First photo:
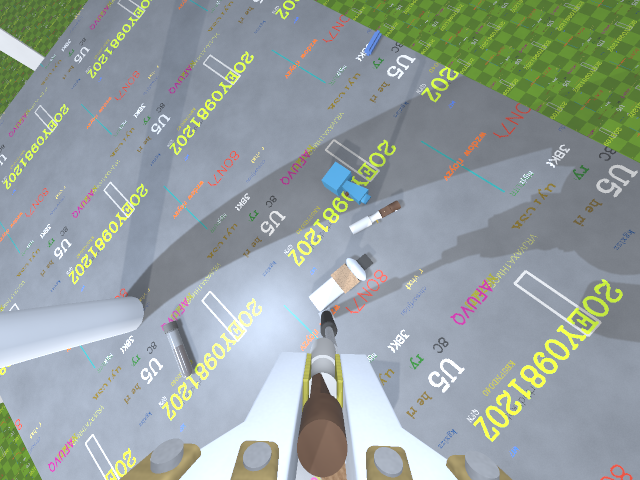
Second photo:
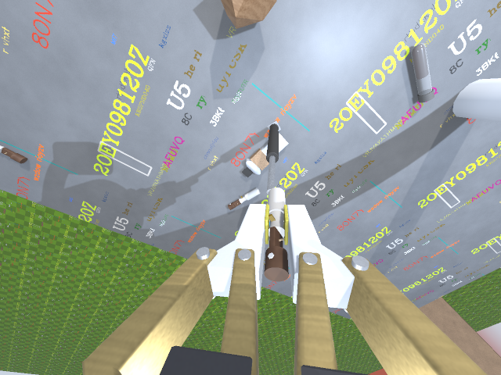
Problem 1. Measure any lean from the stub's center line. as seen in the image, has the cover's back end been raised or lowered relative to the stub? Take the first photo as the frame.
it's been lowered.

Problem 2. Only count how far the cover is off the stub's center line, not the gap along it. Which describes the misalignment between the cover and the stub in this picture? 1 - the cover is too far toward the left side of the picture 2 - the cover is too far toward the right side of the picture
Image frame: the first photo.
1

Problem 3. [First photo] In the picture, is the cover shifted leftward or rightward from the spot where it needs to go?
It's shifted leftward.
